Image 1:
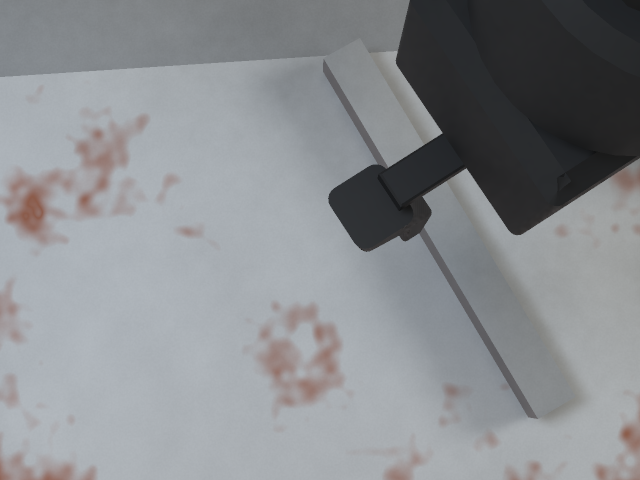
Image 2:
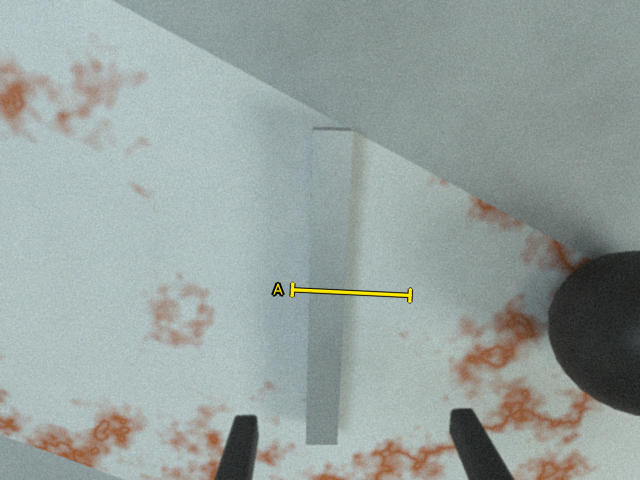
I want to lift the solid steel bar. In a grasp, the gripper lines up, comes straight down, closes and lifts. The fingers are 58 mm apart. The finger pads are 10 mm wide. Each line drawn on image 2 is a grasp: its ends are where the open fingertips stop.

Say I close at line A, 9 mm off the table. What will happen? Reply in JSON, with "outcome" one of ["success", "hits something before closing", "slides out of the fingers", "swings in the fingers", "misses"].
{"outcome": "success"}

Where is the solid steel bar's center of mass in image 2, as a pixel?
[326, 298]
